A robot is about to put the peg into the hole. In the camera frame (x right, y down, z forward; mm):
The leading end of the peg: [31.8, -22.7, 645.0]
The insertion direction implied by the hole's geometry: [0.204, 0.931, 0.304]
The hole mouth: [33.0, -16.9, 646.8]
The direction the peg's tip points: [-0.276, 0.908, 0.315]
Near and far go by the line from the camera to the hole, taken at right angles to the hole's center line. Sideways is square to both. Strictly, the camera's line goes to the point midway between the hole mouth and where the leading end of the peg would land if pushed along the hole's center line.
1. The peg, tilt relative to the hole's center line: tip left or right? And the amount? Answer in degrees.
28 degrees left
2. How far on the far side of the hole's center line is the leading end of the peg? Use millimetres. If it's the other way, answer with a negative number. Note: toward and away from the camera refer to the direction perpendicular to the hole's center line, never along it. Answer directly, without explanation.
0.1
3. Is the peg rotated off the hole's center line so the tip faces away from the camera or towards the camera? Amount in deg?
1 degree away
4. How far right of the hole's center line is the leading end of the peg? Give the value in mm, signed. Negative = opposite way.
0.0
